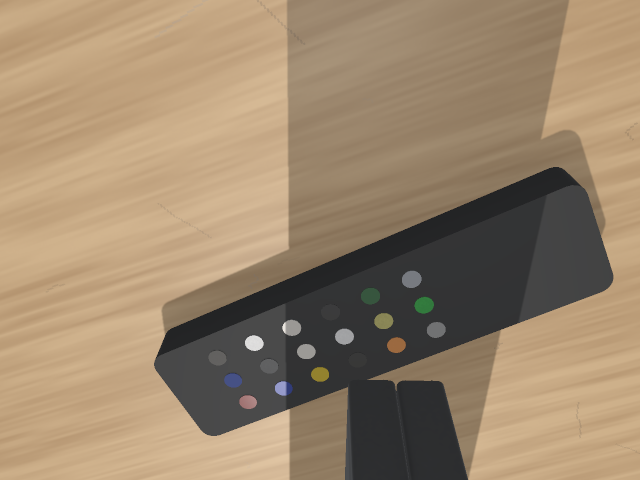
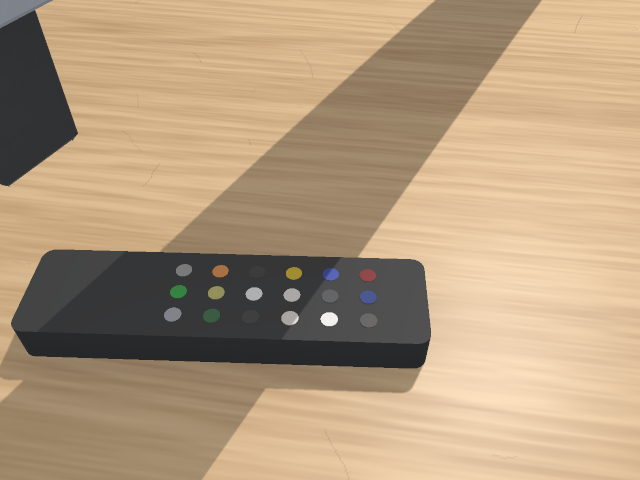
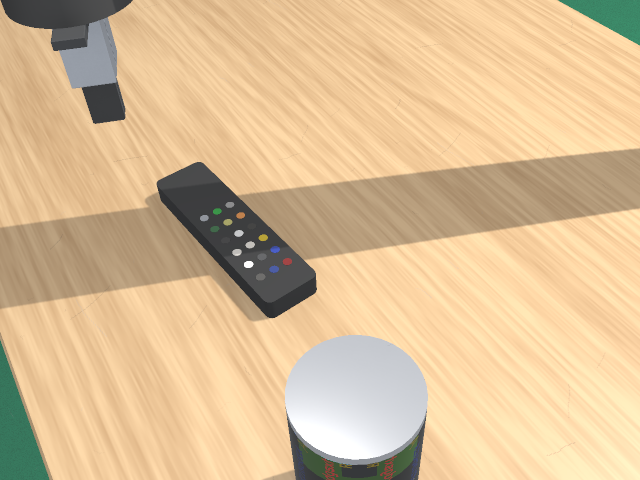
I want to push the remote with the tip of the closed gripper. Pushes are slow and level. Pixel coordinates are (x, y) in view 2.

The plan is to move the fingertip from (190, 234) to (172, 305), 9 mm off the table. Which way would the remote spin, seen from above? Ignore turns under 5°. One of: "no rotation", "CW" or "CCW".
CCW
